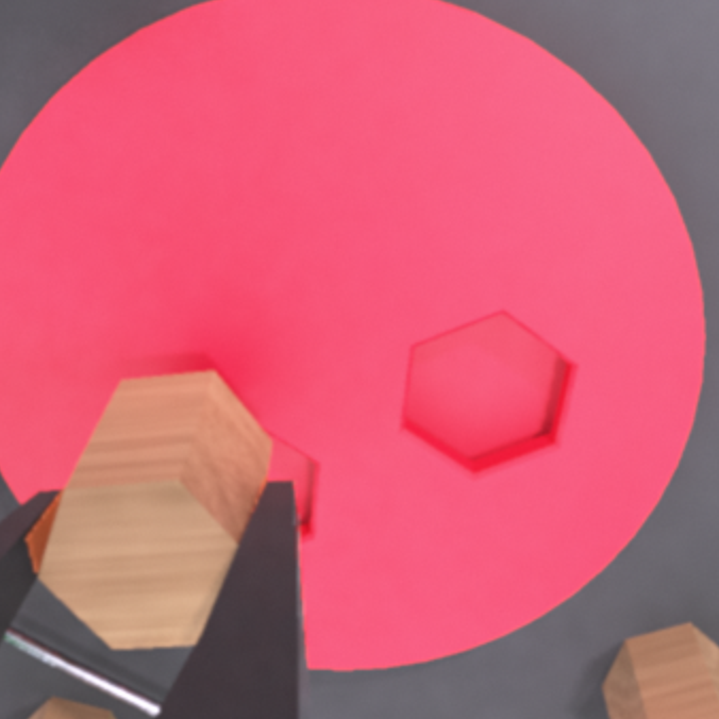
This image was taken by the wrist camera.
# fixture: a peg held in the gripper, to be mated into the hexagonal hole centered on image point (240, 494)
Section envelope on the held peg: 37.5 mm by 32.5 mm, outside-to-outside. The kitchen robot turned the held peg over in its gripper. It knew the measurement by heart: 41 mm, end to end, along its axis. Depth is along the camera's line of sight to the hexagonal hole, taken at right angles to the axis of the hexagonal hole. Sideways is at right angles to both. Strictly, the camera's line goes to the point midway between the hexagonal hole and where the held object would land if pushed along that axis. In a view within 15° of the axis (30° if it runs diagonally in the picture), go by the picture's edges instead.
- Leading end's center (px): (181, 449)
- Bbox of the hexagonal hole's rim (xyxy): [167, 423, 314, 559]
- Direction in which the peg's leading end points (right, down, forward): [-0.10, -0.52, 0.85]
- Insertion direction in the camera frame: [-0.04, -0.53, 0.84]
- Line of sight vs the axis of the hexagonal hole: 34 degrees
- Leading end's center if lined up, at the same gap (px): (230, 528)
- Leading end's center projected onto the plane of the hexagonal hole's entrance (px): (194, 418)
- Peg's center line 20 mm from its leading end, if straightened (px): (158, 504)
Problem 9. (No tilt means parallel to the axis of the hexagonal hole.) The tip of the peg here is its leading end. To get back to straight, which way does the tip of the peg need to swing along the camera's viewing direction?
Toward the camera
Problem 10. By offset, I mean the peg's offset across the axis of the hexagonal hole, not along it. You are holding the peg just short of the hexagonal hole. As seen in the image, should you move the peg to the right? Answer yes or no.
Yes
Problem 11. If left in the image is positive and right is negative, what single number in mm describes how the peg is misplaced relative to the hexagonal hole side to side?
+15.0 mm
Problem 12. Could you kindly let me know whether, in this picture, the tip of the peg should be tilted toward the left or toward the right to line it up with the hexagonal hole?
The tip should be tilted toward the right.
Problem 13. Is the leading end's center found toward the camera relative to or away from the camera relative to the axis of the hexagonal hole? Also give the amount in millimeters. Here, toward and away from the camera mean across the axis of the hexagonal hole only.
14.4 mm toward
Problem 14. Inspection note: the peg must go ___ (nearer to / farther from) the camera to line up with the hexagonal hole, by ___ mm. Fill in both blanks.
Farther from, 14.4 mm
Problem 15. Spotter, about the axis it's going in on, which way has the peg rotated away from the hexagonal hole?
Clockwise
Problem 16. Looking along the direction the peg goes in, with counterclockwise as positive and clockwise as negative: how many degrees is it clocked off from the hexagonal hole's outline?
-20°
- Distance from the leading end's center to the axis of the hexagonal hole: 20.8 mm
